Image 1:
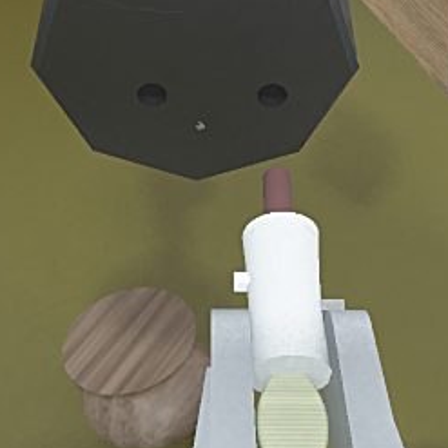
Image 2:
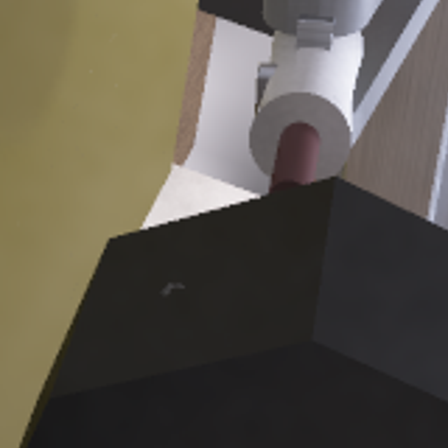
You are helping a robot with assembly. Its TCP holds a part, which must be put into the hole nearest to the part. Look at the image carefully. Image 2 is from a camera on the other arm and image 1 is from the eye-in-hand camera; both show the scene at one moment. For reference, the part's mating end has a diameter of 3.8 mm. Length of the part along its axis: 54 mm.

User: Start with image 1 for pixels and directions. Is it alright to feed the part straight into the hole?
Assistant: Yes. It's lined up and straight, so slide it straight in.
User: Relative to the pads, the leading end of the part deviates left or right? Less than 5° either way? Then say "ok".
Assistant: ok
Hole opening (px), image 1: (272, 95)
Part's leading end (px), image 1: (276, 175)
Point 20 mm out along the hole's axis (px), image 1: (279, 200)
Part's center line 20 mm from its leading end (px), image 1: (284, 301)
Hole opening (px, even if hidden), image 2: (267, 303)
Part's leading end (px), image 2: (289, 199)
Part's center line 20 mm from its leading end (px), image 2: (308, 93)
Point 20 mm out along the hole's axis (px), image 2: (293, 173)
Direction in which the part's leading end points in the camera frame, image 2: [-0.17, 0.71, -0.68]
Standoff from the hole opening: 15.8 mm
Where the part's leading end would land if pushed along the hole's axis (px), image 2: (268, 305)
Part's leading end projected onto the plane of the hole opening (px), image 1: (271, 95)
